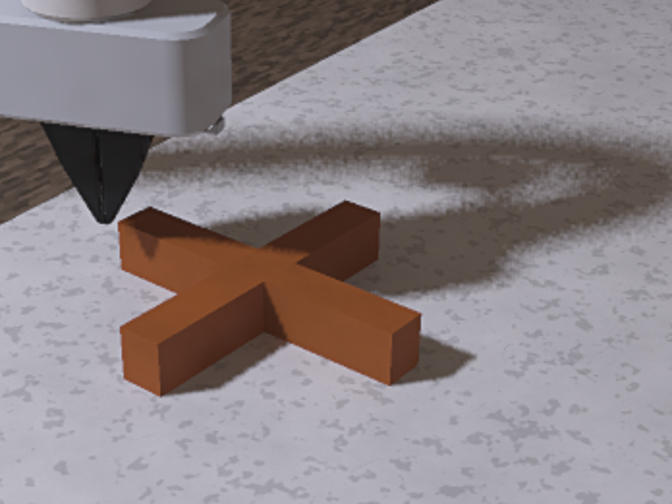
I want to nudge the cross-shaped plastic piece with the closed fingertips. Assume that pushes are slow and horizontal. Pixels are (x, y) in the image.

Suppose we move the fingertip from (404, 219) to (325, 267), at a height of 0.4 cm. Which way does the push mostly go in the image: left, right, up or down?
left

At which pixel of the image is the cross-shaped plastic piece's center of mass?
(261, 289)

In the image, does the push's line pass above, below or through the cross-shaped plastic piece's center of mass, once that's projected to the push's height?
Through it

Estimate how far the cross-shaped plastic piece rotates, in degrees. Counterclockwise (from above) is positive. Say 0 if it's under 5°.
0
